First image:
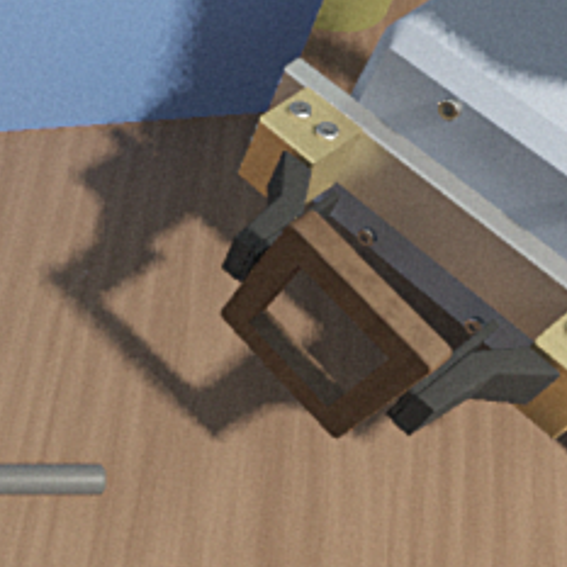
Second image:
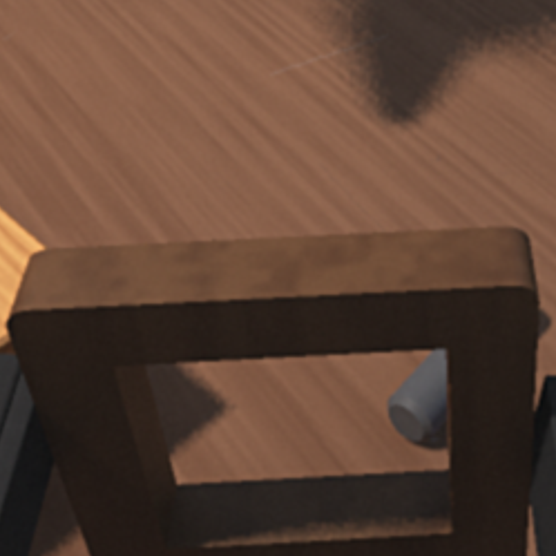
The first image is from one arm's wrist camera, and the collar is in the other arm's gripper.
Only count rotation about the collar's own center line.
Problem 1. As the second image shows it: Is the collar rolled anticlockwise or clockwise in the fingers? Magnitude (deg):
anticlockwise, 8°

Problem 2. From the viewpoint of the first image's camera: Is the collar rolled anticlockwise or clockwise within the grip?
clockwise

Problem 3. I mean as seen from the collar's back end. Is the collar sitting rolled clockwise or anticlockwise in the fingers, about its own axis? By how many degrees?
anticlockwise, 8°
